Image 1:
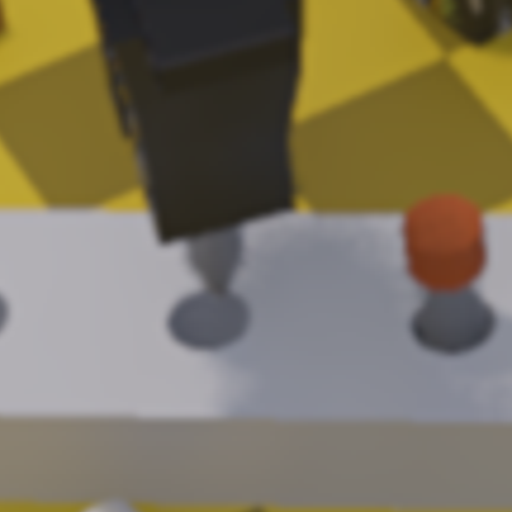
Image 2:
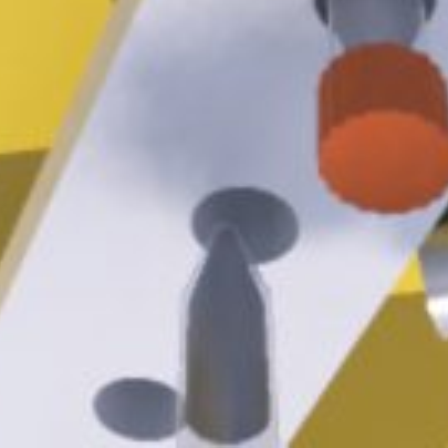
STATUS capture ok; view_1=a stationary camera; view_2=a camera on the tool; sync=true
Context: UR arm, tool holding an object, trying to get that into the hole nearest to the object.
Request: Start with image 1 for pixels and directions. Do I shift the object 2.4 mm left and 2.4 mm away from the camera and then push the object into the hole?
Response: Not yet. That move goes the wrong way. Swing the object's back end 5 degrees away from the camera, pivoting on its leading end. Move the object 2.4 mm left and 2.4 mm towards the camera. Then slide it straight in.
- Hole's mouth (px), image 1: (208, 319)
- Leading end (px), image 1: (220, 293)
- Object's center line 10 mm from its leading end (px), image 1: (214, 250)
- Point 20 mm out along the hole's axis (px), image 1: (192, 224)
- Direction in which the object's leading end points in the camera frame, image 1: [0.05, 0.62, 0.78]
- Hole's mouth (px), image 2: (245, 226)
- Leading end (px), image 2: (225, 228)
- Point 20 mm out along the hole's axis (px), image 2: (234, 404)
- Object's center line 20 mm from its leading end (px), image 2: (227, 412)
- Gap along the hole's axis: 2.5 mm
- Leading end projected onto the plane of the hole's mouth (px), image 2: (226, 209)
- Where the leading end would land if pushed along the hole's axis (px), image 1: (222, 305)
